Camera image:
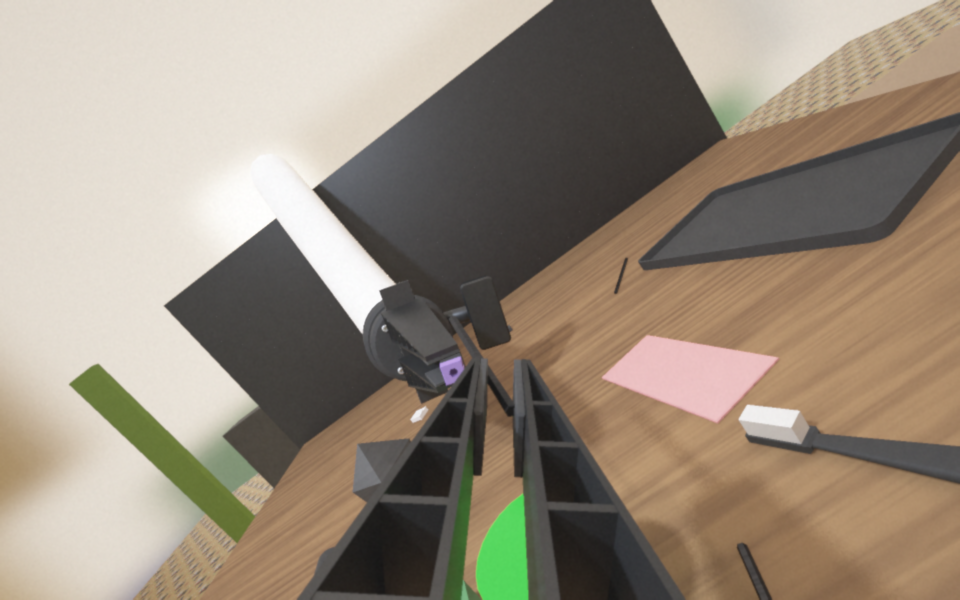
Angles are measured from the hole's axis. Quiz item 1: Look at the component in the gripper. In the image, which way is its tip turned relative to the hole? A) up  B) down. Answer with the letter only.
A
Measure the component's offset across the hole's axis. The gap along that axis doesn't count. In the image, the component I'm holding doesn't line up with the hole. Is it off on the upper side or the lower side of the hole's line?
upper
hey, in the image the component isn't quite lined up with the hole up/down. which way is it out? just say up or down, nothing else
up
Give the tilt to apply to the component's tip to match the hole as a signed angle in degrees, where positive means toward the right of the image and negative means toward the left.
+10°
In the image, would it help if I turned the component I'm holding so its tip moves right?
Yes
